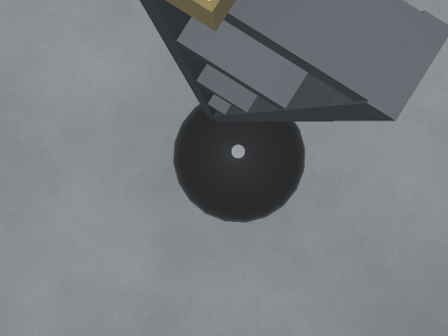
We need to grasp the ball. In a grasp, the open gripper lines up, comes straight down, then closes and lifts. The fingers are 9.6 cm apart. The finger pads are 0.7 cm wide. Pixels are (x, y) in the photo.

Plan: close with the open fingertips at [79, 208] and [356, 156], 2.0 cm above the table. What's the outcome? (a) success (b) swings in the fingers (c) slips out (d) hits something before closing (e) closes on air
a
